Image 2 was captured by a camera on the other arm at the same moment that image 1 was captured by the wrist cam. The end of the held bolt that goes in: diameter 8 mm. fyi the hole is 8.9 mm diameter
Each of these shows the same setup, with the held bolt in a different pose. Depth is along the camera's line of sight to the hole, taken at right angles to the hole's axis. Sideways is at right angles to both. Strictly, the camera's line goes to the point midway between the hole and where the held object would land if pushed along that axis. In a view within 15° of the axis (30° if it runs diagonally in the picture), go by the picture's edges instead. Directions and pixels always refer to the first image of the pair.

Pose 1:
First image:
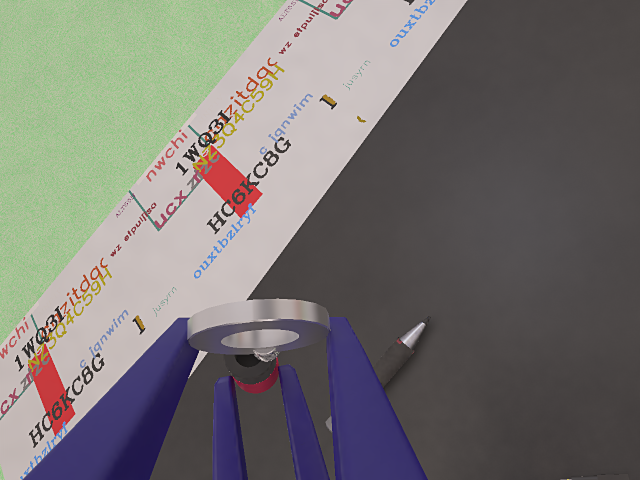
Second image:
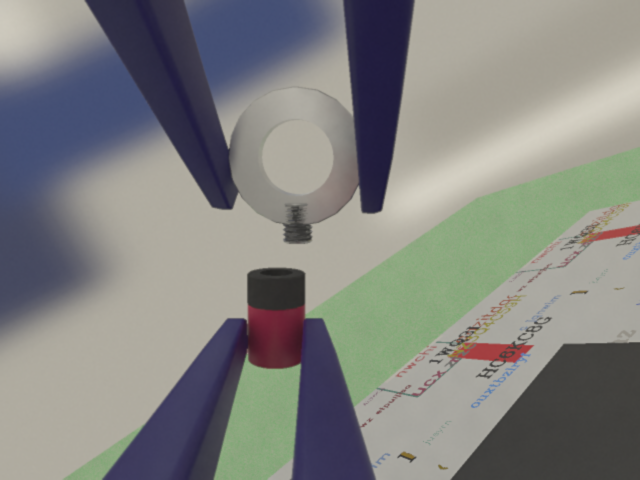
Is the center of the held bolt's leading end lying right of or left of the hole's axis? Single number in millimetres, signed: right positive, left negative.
5.3
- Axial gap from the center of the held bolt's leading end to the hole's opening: 8.7 mm

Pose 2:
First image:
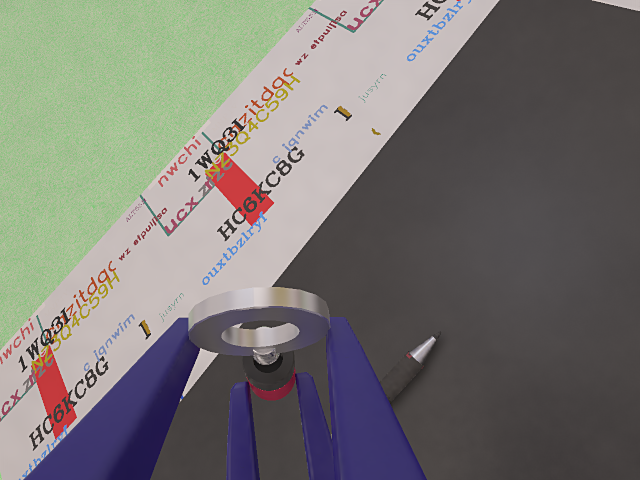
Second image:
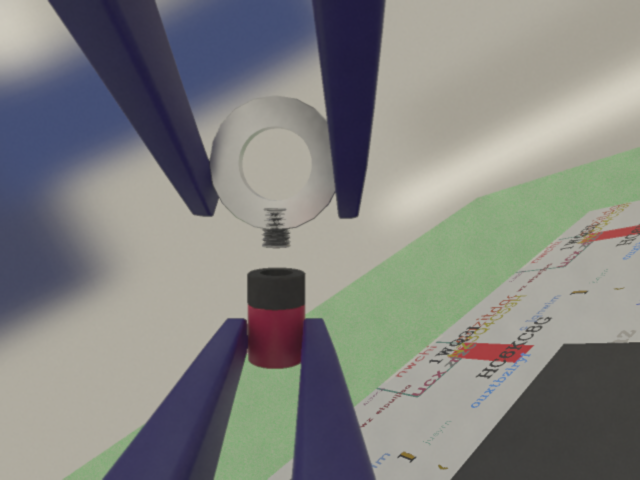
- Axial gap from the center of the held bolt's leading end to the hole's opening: 7.0 mm

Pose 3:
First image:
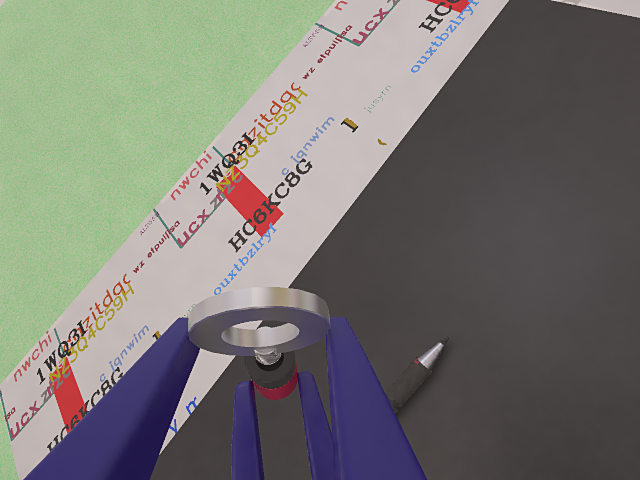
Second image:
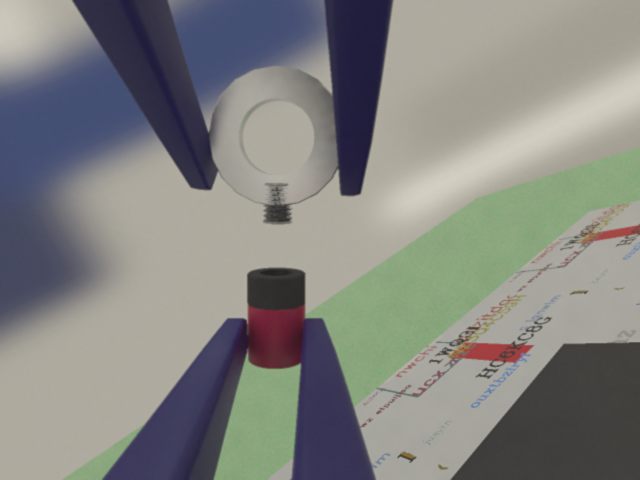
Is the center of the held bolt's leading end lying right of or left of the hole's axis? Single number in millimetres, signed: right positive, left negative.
0.1
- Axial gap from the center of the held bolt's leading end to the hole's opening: 13.6 mm

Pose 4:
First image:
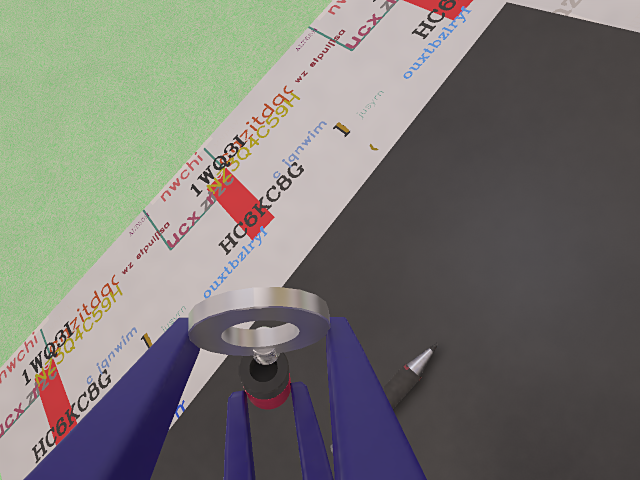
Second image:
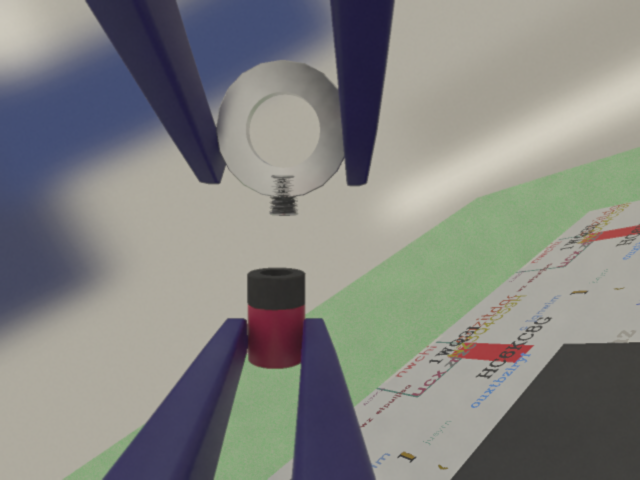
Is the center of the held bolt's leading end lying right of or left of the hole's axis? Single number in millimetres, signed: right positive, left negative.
2.0
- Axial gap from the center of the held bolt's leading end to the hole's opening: 15.6 mm
